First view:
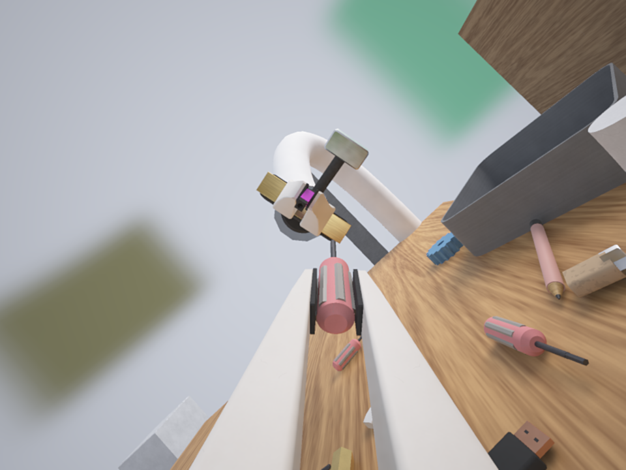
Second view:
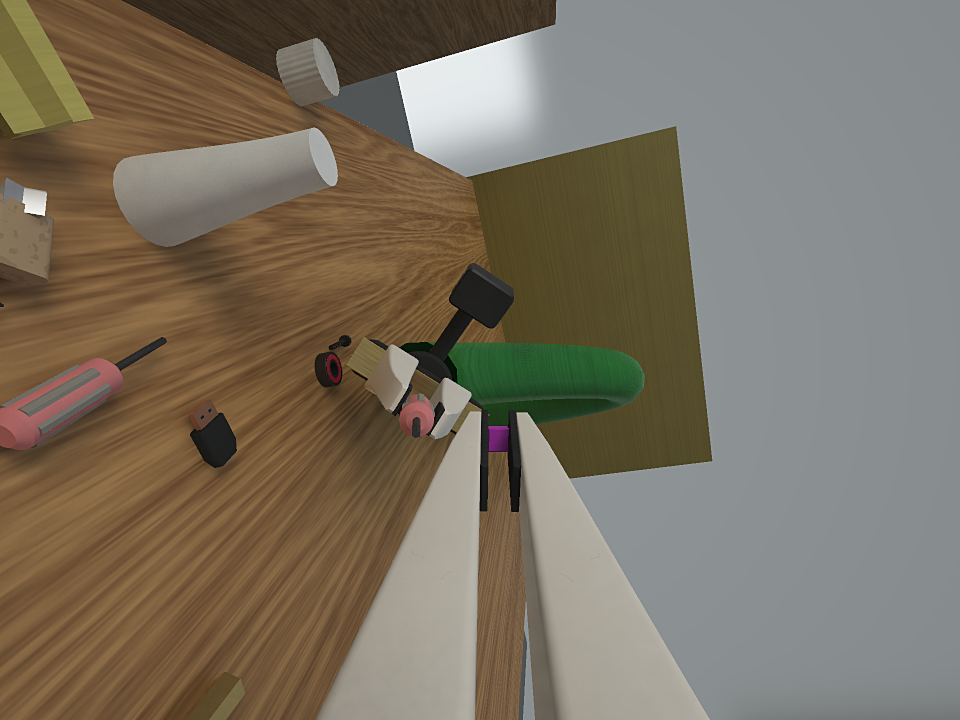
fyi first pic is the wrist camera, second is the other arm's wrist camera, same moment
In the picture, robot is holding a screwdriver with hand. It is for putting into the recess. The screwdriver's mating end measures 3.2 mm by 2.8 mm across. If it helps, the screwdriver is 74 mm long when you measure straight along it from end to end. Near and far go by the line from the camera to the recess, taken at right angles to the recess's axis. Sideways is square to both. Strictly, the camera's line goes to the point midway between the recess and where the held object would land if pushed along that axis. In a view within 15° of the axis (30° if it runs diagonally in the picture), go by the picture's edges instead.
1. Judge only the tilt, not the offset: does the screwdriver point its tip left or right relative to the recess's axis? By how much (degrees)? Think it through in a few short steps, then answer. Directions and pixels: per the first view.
Tip at (333, 241)
50 mm back along its center line: (334, 288)
If it were straight, that would be at (315, 290)
The difference has a component of 15.9 px right
At about 2.26 px/mm, that's 15.9 / 2.26 = 7.0 mm
Its tail end leans asin(7.0 / 50) = 8° that way, so its tip points left
So: 8° left

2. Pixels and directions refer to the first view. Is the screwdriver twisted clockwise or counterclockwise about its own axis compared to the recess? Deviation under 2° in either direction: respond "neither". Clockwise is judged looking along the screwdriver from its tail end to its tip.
Counterclockwise

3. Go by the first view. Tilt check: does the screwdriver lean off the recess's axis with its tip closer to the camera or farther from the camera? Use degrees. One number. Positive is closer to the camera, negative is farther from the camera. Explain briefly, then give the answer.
Tip at (333, 241)
50 mm back along its center line: (334, 288)
If it were straight, that would be at (315, 290)
The difference has a component of 9.9 px closer to the camera
At about 1.87 px/mm, that's 9.9 / 1.87 = 5.3 mm
Its tail end leans asin(5.3 / 50) = 6° that way, so its tip points farther from the camera
So: -6

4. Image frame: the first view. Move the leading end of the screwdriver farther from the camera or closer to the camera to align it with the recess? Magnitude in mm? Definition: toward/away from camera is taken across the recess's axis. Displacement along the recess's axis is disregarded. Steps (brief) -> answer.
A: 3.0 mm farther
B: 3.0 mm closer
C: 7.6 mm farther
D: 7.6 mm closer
Tip at (333, 241), recess at (300, 205)
Gap along the axis ≈ 15.6 mm
Pushed straight in, it lands at (337, 231)
Its miss has a component of 4.4 px farther from the camera
Scale that way ≈ 1.46 px/mm
Offset = 4.4 / 1.46 = 3.0 mm
So: B
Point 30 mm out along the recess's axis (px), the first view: (286, 224)
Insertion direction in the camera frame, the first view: [0.22, -0.41, 0.89]
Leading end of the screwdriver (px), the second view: (416, 433)
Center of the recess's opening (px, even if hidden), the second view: (496, 435)
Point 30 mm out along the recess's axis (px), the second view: (494, 430)
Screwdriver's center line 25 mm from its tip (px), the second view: (416, 423)
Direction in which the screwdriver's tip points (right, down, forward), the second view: [0.12, 0.03, -0.99]
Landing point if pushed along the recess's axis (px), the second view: (409, 436)

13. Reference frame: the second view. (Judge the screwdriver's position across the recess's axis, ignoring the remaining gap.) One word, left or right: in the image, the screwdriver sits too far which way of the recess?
left

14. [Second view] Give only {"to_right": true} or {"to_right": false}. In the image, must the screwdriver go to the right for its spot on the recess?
{"to_right": true}
